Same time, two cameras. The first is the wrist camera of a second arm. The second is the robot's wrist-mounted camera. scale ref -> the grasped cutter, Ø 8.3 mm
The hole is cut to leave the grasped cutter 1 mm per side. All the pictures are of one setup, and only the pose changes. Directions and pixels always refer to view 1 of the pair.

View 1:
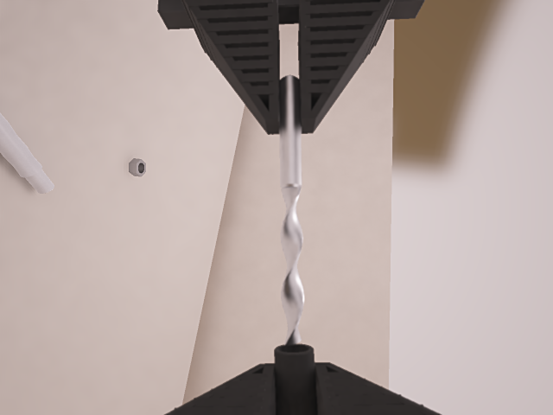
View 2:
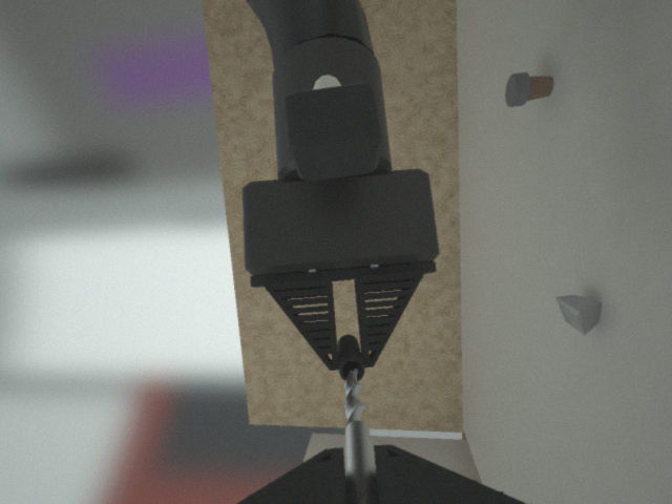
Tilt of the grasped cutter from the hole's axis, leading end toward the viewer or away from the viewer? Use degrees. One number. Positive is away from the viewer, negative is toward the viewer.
+6
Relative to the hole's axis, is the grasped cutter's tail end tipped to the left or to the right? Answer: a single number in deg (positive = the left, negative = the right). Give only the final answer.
-2
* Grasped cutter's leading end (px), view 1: [293, 341]
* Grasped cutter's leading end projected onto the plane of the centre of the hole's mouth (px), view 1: [293, 346]
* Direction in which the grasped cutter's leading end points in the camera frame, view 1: [0.00, 0.99, -0.15]

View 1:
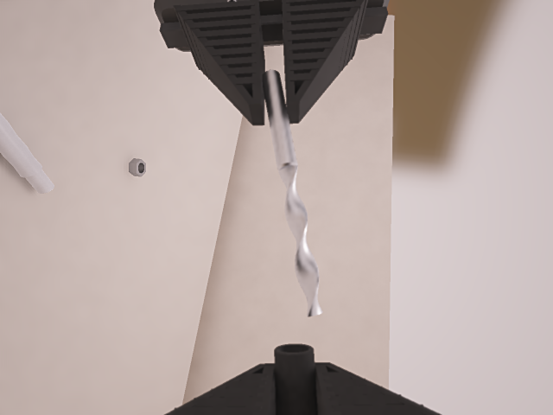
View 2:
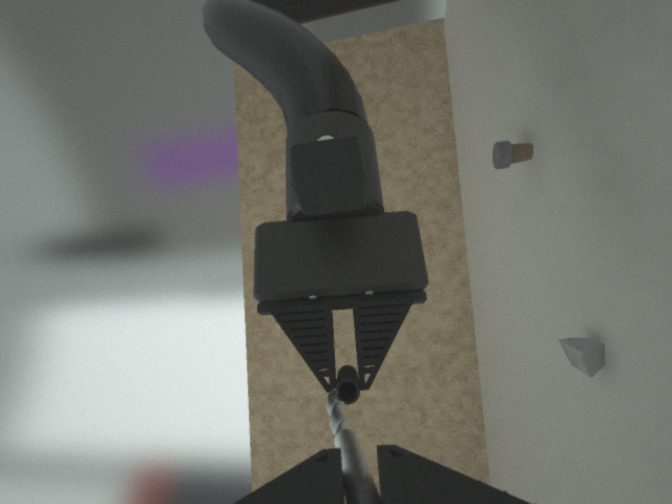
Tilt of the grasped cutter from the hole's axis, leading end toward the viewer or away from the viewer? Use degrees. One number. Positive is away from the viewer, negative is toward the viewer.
0
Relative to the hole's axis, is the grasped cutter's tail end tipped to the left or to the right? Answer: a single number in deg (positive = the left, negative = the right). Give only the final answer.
+7
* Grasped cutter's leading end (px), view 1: [314, 314]
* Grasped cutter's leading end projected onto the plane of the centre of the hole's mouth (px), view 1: [317, 348]
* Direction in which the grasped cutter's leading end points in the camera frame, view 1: [0.16, 0.95, -0.25]

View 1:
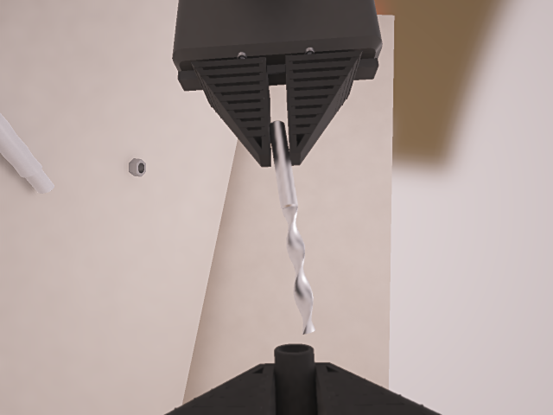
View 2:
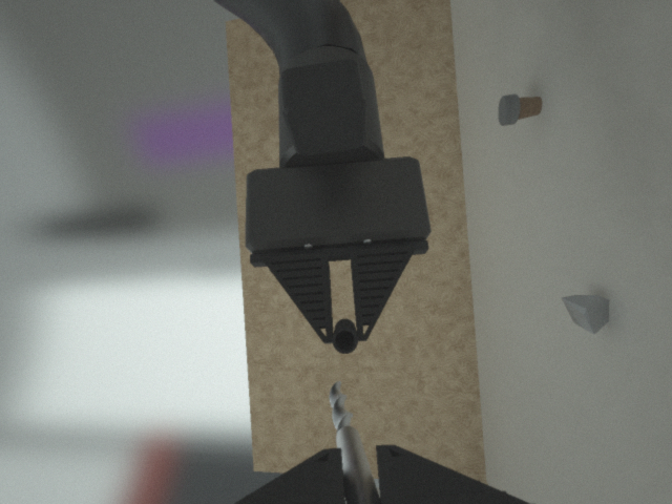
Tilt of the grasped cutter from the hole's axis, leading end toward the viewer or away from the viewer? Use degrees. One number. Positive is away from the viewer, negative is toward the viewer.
+1
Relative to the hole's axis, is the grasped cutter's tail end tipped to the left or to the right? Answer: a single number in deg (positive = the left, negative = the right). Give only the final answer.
+6
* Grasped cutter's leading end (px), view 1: [308, 331]
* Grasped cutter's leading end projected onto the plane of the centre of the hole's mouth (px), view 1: [309, 333]
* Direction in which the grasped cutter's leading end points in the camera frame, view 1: [0.14, 0.96, -0.23]

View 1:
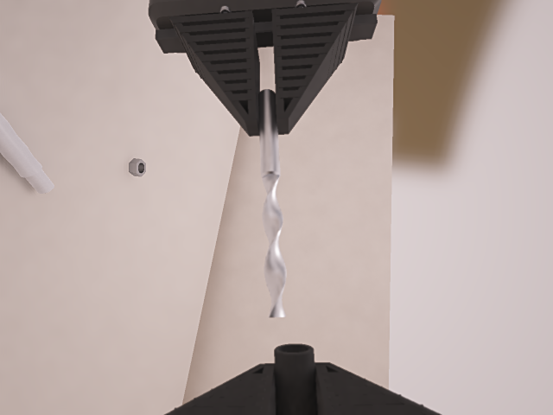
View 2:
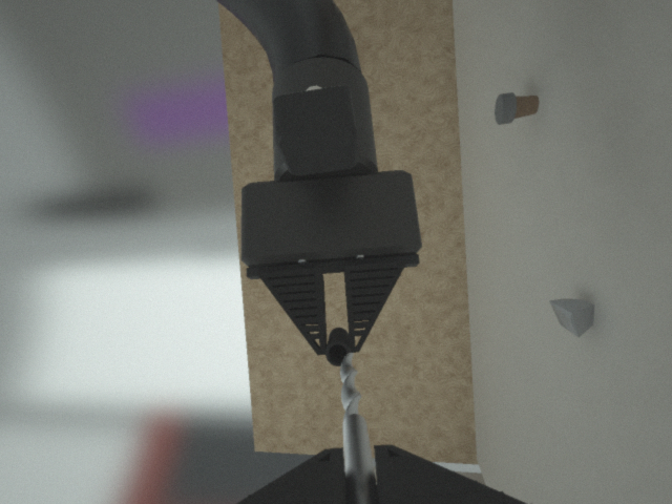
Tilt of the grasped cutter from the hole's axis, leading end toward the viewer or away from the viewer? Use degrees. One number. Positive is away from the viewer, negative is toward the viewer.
-6
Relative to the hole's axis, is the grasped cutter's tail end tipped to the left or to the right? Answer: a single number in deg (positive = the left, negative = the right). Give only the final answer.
+1
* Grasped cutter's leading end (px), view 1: [277, 317]
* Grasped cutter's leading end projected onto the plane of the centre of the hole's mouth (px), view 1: [278, 348]
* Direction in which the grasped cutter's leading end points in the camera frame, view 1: [0.05, 0.93, -0.35]
